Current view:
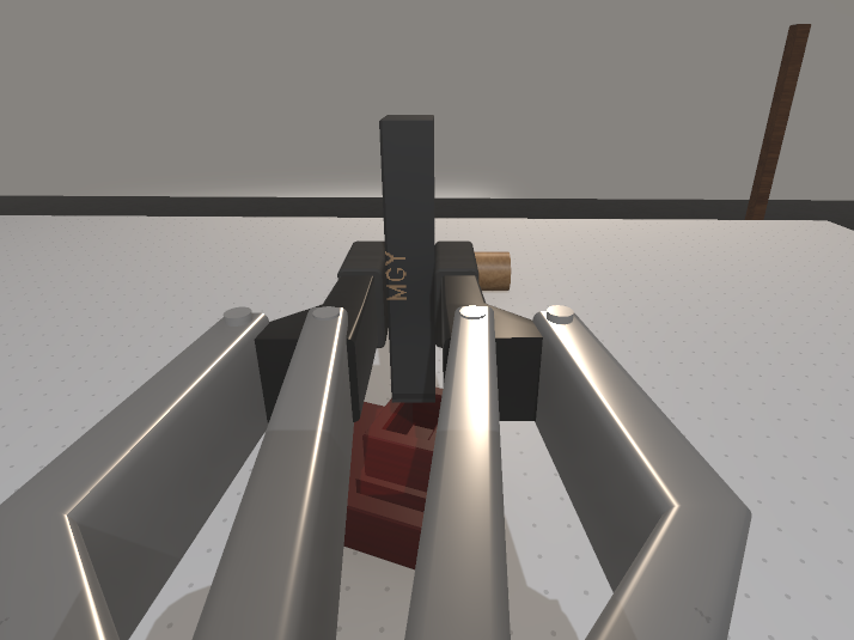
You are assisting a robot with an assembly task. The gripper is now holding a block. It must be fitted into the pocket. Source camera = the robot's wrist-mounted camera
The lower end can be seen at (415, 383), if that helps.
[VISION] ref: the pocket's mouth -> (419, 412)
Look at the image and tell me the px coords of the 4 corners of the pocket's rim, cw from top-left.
(412, 390), (450, 398), (427, 438), (385, 427)
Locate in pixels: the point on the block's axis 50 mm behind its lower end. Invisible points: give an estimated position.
(410, 210)
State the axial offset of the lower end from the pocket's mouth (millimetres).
9.5 mm
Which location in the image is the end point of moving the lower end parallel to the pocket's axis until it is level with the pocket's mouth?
(415, 411)
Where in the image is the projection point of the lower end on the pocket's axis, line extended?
(418, 384)
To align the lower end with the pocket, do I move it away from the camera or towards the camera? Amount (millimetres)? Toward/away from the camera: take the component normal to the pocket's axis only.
Towards, 0.5 mm
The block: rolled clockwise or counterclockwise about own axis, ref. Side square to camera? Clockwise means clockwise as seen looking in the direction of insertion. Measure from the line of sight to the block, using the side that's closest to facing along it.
Clockwise
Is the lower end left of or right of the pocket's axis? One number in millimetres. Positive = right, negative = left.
-1.0
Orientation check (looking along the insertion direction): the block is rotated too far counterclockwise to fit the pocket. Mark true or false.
True
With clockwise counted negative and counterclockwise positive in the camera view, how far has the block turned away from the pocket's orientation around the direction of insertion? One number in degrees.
+20.5°
